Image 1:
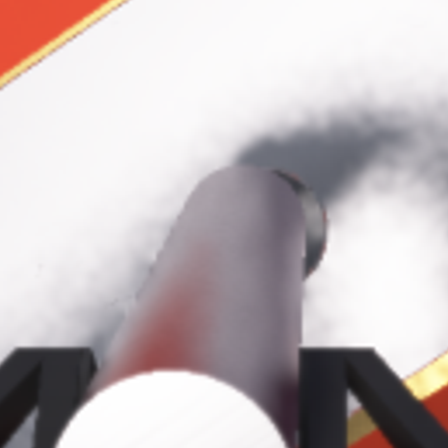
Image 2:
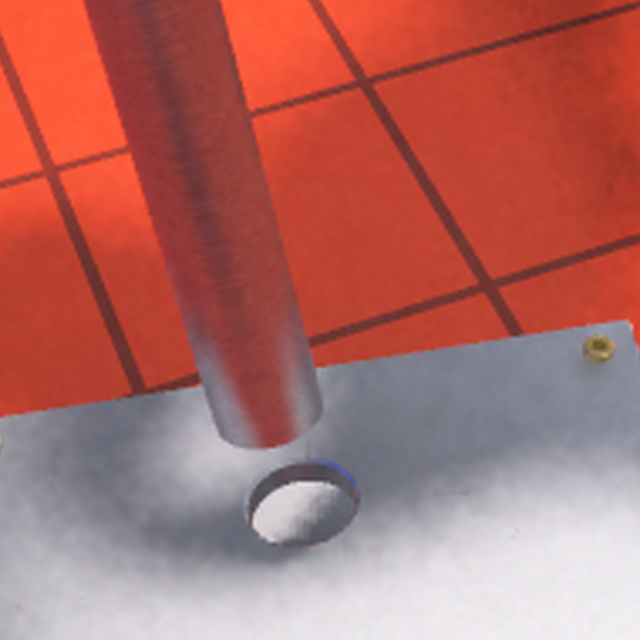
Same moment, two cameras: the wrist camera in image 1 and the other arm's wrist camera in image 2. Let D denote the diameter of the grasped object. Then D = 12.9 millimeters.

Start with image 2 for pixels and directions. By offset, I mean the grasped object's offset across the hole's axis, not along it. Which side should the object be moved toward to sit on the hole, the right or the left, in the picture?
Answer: right
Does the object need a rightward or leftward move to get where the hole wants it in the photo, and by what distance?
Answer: Rightward, 2 mm
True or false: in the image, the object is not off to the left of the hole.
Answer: False
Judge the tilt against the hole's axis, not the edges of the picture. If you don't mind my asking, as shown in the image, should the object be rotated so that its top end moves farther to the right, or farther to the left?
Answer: Its top end should move 4° farther to the right.
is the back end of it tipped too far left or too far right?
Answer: left
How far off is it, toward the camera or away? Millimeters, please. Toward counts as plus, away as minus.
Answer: +1 mm
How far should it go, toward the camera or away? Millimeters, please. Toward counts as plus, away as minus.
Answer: -1 mm
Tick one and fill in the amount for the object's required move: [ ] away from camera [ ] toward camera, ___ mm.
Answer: Away from camera, 1 mm
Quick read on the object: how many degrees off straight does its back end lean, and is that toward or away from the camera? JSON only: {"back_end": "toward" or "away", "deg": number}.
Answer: {"back_end": "away", "deg": 8}
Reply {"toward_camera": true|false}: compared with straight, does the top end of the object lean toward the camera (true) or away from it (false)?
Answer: {"toward_camera": false}
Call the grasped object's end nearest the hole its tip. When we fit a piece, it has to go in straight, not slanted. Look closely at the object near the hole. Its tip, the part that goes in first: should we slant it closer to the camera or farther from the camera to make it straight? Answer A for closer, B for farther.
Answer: B
